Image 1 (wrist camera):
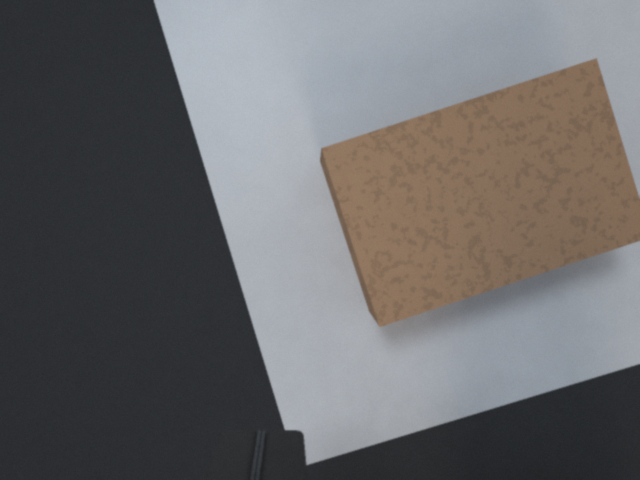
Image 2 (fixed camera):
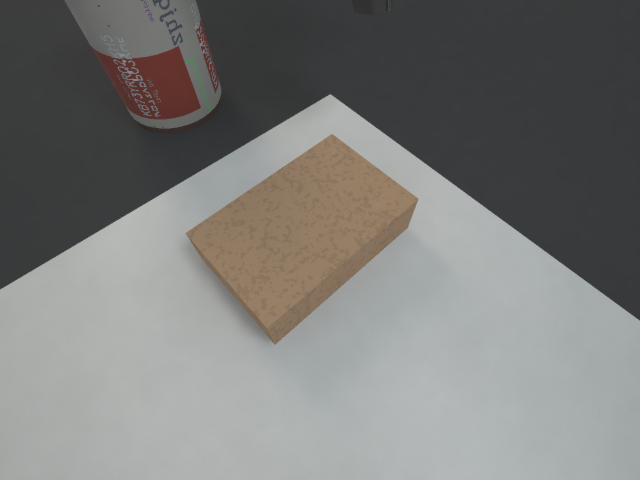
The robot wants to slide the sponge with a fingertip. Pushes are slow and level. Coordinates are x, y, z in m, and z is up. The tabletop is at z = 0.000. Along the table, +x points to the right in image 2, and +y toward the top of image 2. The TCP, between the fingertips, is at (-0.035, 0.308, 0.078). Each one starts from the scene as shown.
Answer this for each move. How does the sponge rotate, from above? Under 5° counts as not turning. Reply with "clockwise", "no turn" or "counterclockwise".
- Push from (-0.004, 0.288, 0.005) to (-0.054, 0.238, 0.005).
no turn
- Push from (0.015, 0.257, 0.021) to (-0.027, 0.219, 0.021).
clockwise
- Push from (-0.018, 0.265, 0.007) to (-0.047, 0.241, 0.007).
no turn
